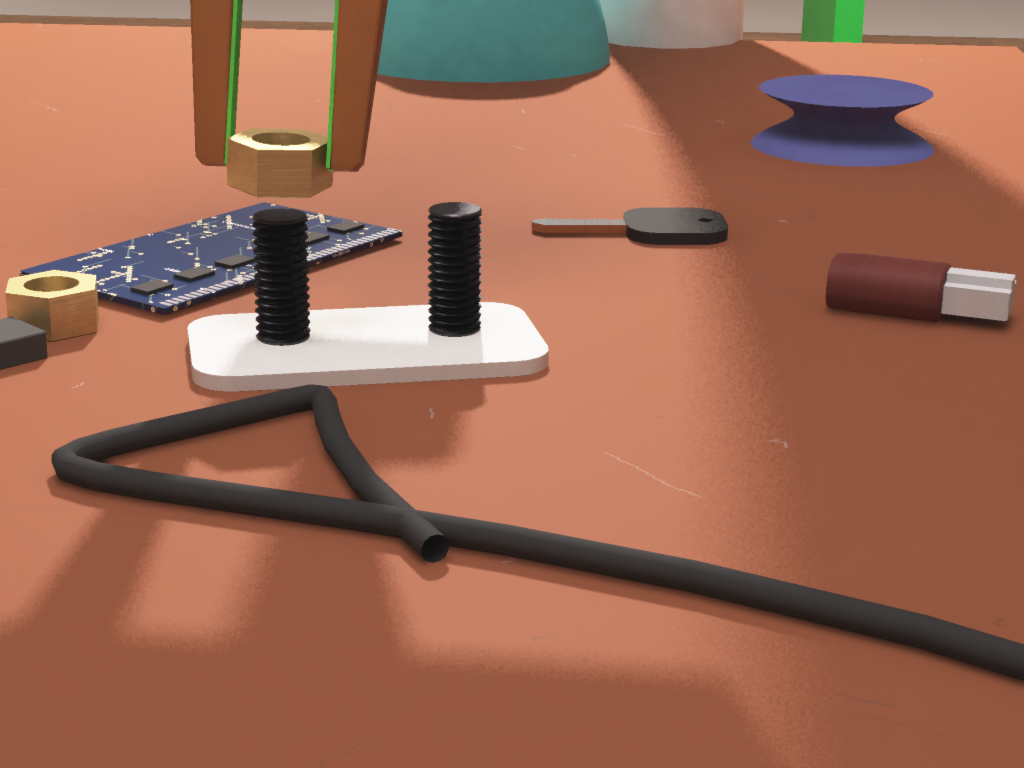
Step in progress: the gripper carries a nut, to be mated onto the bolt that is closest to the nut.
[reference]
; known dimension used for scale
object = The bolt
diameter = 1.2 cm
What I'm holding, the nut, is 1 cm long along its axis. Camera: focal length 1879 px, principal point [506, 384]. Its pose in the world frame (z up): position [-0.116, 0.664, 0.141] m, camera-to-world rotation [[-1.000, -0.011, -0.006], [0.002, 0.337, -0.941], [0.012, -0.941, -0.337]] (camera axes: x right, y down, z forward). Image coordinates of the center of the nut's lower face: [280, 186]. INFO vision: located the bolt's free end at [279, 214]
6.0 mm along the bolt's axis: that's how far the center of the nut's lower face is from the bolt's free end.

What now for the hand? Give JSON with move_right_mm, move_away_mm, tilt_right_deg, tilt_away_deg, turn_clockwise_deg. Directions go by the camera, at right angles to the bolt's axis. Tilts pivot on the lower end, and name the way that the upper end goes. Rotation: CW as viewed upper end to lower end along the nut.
{"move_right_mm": -0.2, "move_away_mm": -0.8, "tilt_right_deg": -3, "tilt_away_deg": 1, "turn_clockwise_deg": 0}
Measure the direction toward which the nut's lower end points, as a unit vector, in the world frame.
[0.05, -0.01, -1.00]
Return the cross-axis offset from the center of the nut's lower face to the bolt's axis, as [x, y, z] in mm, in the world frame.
[0.1, 0.8, 0.0]
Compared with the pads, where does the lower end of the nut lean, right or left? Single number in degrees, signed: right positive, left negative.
-3
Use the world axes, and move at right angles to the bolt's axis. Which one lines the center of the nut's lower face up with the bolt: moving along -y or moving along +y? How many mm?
+y, 0.8 mm
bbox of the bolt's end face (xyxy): [252, 207, 307, 221]
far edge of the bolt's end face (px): [279, 208]
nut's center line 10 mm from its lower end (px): [280, 139]
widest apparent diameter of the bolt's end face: 55 px
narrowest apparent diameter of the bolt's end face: 14 px
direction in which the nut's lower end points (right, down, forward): [-0.06, 0.94, 0.35]
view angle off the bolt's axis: 75°
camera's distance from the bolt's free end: 40.2 cm
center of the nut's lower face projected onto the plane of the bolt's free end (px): [280, 213]
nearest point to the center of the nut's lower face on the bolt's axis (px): [279, 187]
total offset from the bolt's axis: 0.8 mm
